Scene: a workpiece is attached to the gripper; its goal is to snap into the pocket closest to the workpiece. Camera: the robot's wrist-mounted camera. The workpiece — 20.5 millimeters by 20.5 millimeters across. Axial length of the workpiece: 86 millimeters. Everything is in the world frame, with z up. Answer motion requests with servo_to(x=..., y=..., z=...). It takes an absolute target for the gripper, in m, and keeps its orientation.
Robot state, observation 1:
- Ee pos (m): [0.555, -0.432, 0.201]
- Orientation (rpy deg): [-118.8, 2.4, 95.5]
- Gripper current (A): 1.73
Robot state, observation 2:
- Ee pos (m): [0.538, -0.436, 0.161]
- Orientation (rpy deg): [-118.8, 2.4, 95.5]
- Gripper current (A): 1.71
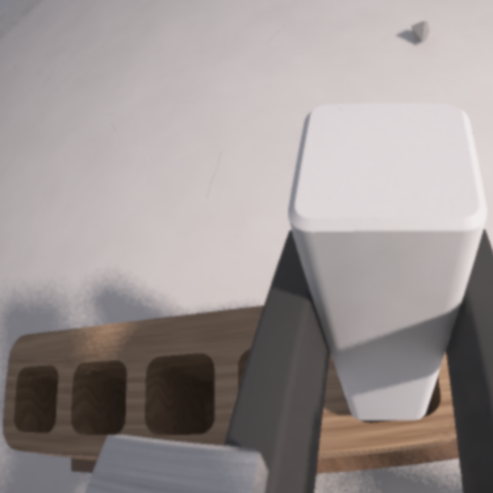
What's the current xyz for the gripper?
[0.538, -0.436, 0.161]
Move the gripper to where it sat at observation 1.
servo_to(x=0.555, y=-0.432, z=0.201)
